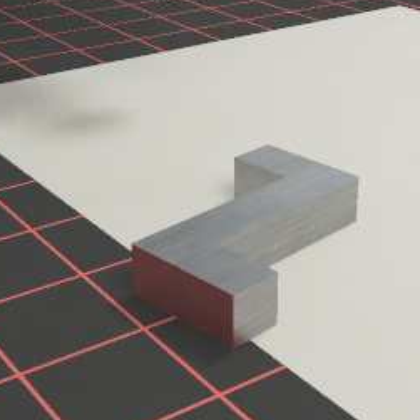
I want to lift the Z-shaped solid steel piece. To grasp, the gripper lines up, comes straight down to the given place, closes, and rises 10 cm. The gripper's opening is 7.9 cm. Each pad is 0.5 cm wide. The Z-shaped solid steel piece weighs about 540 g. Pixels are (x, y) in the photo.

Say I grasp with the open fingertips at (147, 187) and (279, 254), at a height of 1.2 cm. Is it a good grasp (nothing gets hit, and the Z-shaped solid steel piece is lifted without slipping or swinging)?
Yes
